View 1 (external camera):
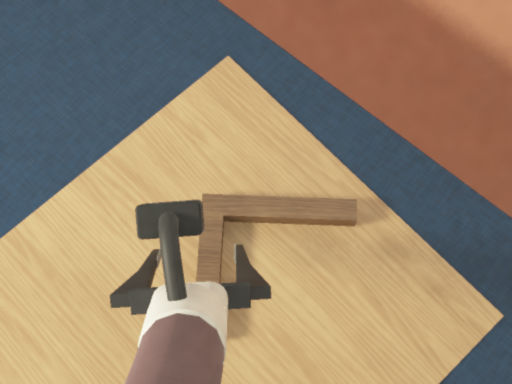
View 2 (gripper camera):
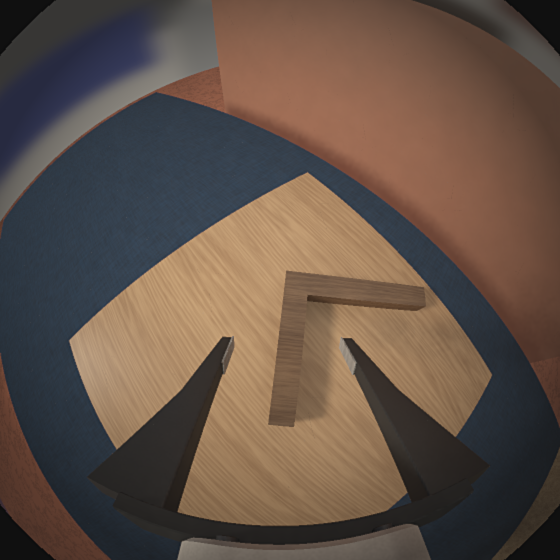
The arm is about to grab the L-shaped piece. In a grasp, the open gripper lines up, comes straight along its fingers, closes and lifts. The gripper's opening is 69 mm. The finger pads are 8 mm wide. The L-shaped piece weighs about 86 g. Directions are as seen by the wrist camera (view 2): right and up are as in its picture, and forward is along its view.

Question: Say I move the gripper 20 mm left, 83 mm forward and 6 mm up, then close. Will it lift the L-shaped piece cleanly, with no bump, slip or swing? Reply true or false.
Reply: false

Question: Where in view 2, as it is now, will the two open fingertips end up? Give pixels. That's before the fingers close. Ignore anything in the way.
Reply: (231, 313) and (299, 314)

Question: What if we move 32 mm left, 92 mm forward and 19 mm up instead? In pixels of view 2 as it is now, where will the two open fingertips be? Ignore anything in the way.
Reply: (221, 299) and (287, 301)

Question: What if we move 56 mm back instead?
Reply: (208, 376) and (371, 376)

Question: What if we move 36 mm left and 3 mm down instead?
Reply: (184, 342) and (285, 348)

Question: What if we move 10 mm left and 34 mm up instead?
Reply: (217, 288) and (325, 290)

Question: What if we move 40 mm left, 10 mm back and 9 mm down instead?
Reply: (173, 355) and (279, 362)

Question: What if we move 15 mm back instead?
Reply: (229, 348) and (346, 349)

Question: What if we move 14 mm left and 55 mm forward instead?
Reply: (230, 324) and (308, 326)

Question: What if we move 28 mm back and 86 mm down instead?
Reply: (235, 467) and (337, 466)
